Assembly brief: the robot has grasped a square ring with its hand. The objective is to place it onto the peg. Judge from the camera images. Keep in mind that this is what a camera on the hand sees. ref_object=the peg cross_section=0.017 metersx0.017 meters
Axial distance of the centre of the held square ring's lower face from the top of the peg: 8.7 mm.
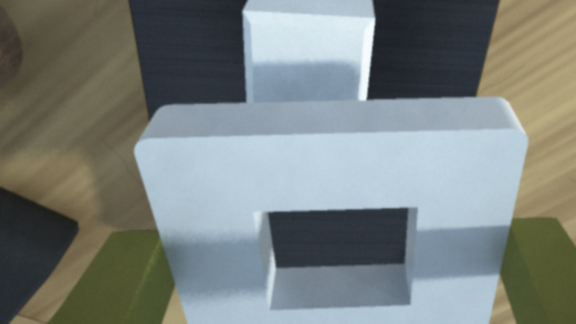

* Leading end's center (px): [338, 221]
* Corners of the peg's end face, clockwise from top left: [250, 24], [364, 30], [356, 119], [254, 115]
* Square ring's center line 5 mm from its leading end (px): [338, 257]
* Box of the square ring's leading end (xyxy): [152, 94, 511, 316]
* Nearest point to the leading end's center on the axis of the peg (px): [300, 117]
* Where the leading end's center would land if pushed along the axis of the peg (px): [339, 171]

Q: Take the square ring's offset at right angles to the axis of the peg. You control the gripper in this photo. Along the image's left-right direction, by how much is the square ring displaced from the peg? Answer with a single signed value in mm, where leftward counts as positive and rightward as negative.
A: -6 mm

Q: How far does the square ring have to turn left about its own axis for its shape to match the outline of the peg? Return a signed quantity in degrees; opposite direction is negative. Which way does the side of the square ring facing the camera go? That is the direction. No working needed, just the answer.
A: -4.9

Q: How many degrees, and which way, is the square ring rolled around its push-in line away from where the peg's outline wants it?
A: 4.9° counterclockwise.

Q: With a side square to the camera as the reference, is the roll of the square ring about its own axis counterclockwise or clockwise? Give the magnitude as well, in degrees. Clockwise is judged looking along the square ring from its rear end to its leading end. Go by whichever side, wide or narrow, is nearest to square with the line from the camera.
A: Counterclockwise, 2.0°

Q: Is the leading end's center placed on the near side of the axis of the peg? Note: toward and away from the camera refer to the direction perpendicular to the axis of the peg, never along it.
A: No
